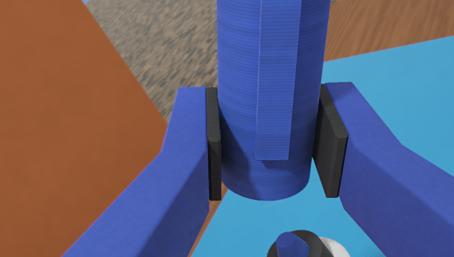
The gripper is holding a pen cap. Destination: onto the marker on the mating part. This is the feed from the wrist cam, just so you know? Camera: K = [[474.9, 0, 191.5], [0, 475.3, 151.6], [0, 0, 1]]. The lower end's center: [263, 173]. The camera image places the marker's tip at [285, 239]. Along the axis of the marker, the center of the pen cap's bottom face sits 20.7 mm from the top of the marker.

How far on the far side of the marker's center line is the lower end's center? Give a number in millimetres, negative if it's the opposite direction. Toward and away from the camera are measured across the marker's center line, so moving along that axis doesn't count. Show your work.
Lower end at [263, 173], marker at [285, 239]
Gap along the axis ≈ 20.7 mm
Pushed straight on, it lands at [301, 236]
Its miss has a component of 5.2 px nearer to the camera
Scale that way ≈ 3.09 px/mm
Offset = 5.2 / 3.09 = 1.7 mm
Answer: -1.7

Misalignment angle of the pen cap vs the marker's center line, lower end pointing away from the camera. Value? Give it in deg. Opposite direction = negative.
7

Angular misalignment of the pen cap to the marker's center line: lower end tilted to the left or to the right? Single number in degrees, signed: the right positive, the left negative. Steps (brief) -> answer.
Lower end at [263, 173]
30 mm back along its center line: [270, 34]
If it were straight, that would be at [193, 55]
The difference has a component of 76.5 px to the right
At about 5.75 px/mm, that's 76.5 / 5.75 = 13.3 mm
Its top leans asin(13.3 / 30) = 26° that way, so its lower end points to the left
Answer: -26
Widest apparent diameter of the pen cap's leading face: 90 px
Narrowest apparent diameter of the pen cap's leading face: 53 px
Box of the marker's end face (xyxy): [275, 231, 294, 247]
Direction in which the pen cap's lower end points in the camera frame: [0.04, 0.83, 0.56]
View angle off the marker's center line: 46 degrees
